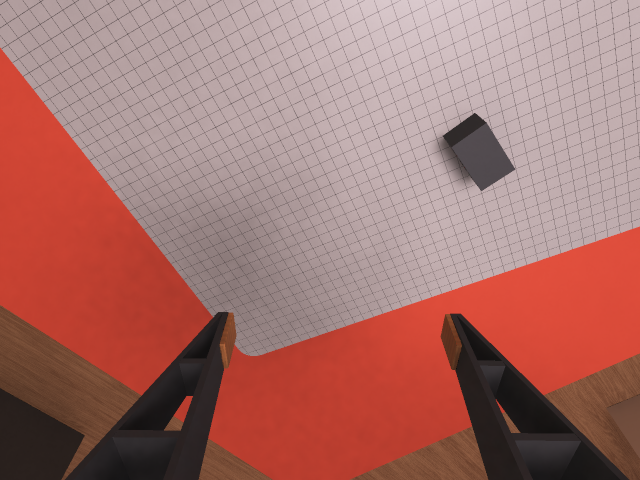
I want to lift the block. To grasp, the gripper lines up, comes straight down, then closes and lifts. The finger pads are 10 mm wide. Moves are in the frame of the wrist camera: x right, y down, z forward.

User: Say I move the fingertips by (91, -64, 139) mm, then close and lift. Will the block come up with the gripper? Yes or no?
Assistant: No

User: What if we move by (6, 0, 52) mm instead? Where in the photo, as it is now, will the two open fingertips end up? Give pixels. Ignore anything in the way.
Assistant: (272, 300) and (421, 301)

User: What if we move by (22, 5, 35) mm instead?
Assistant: (306, 317) and (470, 318)
